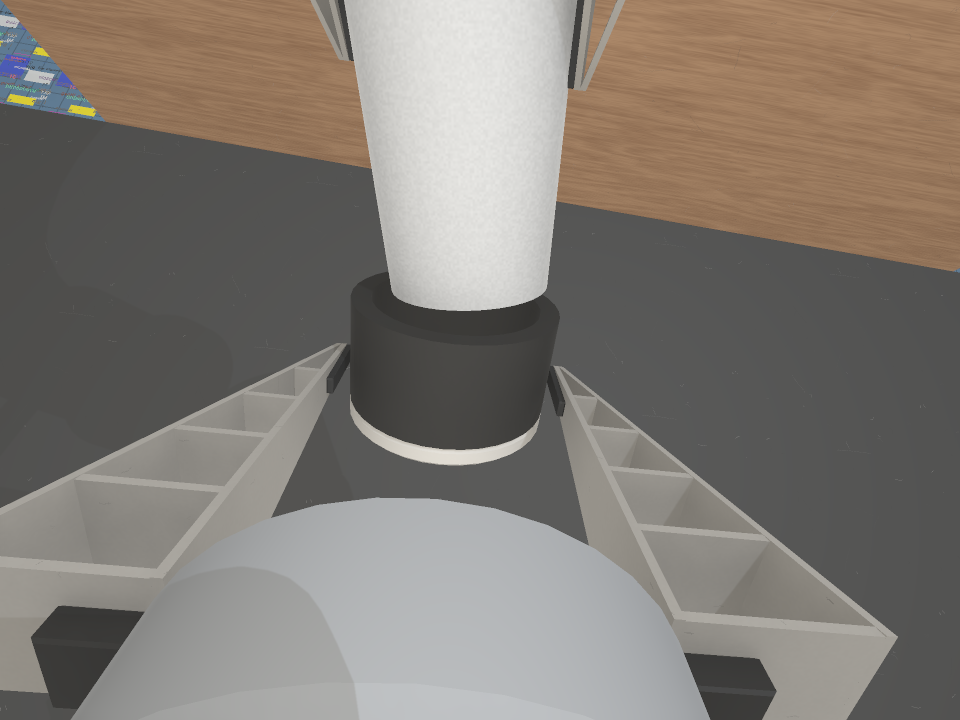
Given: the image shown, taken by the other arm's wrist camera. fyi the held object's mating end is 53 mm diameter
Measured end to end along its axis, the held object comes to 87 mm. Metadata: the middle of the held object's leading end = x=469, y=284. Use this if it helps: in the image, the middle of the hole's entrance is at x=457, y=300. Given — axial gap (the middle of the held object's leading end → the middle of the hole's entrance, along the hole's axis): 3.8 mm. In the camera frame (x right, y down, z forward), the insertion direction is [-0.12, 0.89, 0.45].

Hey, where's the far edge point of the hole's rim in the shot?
x=460, y=274
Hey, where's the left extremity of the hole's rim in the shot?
x=372, y=290
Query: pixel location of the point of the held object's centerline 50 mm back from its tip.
x=465, y=125
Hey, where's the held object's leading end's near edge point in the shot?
x=467, y=310
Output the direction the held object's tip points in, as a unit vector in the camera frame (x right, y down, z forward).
[0.02, 0.91, 0.42]
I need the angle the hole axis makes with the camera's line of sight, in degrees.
70 degrees
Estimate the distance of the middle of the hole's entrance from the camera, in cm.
17.6 cm
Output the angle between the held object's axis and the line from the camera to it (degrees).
73 degrees
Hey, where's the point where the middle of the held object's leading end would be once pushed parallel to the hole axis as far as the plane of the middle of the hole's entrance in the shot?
x=468, y=295
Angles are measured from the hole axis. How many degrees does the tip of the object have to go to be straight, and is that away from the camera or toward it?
2°, away from the camera
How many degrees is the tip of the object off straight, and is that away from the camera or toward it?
2°, toward the camera
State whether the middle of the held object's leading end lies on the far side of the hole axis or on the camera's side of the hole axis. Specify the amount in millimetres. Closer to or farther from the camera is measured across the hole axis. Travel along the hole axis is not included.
far side, 6 mm
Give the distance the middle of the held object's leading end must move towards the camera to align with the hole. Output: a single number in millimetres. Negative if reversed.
6
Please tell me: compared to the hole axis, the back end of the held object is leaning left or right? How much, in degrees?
left, 8 degrees
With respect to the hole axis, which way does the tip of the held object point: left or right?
right
